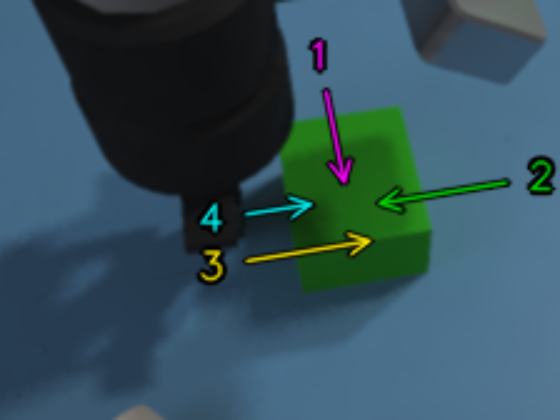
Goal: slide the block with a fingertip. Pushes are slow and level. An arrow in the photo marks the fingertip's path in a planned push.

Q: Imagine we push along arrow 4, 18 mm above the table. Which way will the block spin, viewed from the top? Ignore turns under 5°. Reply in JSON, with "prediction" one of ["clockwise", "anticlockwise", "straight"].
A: {"prediction": "straight"}
